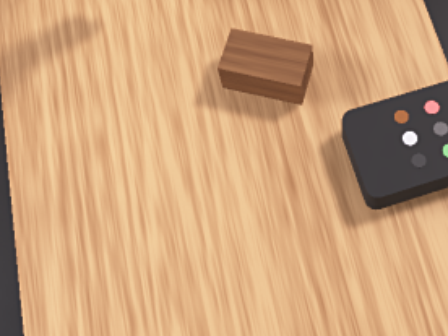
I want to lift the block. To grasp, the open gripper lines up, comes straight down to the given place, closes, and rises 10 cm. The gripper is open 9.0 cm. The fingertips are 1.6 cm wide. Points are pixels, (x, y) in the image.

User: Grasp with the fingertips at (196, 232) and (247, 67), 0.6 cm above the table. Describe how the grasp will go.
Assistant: A finger hits the block on the way in.
